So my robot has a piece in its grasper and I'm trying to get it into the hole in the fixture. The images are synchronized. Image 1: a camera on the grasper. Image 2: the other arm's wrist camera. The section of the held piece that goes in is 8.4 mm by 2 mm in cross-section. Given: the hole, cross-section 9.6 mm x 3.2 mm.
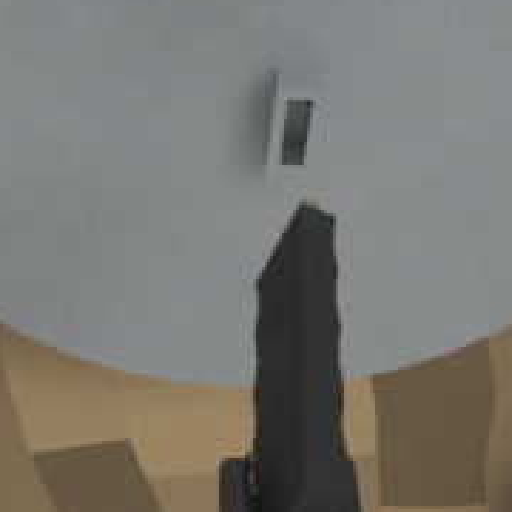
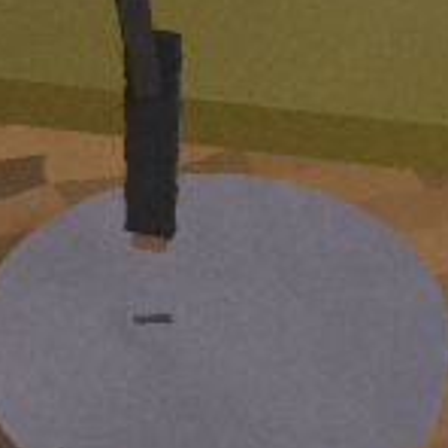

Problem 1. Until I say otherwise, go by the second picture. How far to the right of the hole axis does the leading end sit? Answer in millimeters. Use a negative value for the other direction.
0.6

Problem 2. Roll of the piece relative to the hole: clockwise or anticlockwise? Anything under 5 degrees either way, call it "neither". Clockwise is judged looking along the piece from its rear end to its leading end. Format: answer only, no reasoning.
clockwise

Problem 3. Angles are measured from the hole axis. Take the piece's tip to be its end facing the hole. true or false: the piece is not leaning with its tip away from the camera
true

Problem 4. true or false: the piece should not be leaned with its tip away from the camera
false

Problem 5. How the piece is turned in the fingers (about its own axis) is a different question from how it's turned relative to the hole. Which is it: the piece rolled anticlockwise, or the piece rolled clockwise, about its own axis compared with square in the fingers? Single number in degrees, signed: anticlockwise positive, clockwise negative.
-26

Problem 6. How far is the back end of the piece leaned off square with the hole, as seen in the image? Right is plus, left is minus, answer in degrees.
4°

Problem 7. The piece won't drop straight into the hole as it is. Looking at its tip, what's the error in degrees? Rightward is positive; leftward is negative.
-4°

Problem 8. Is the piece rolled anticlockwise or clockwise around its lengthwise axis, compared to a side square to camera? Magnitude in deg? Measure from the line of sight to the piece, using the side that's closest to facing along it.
Hard to tell from this view: probably between 37 degrees clockwise and 6 degrees clockwise. I'd look again from closer, or from another side.

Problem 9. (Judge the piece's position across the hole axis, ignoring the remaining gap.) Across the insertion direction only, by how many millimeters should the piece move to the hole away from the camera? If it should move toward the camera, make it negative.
-1.8 mm
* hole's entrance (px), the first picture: [295, 132]
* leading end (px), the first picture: [294, 227]
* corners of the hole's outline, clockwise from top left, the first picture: [288, 98], [313, 100], [303, 165], [279, 164]
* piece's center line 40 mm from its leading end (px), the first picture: [297, 444]
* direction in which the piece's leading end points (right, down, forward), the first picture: [0.06, -0.62, 0.78]
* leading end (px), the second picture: [150, 248]
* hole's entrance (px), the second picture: [152, 319]
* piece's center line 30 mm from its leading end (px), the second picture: [151, 134]
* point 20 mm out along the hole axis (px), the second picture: [148, 258]
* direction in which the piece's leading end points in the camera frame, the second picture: [-0.04, 0.70, 0.71]
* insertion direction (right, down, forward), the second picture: [0.01, 0.64, 0.76]
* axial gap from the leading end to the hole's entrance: 21.6 mm
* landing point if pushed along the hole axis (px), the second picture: [154, 314]
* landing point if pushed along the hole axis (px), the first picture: [282, 128]
